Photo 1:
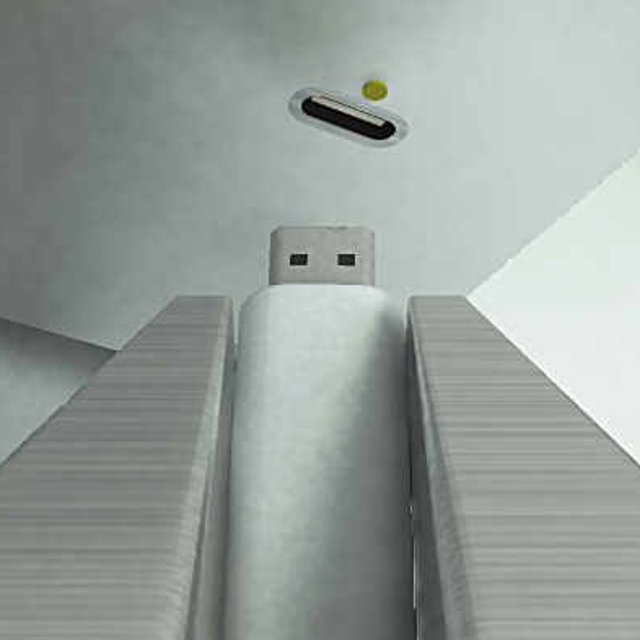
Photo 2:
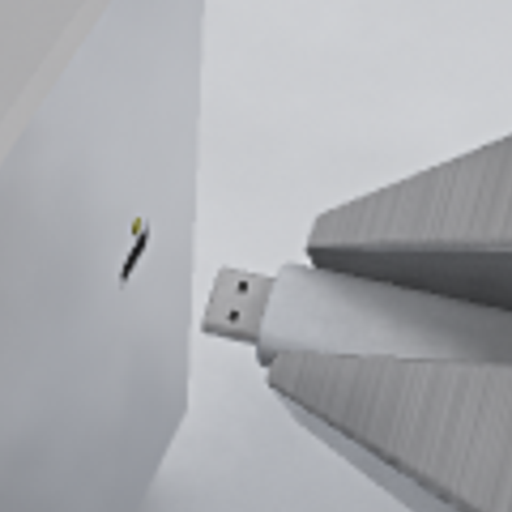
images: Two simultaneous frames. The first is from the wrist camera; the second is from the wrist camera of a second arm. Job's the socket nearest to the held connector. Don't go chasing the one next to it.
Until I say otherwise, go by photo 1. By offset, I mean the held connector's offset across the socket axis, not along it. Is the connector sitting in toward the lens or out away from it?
out
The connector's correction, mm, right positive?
2.0 mm
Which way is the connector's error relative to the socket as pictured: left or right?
Left
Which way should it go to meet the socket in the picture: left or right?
Right
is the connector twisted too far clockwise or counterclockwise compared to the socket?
counterclockwise
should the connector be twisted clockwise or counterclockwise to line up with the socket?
clockwise
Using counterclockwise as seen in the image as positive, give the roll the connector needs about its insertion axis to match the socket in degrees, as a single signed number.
-29
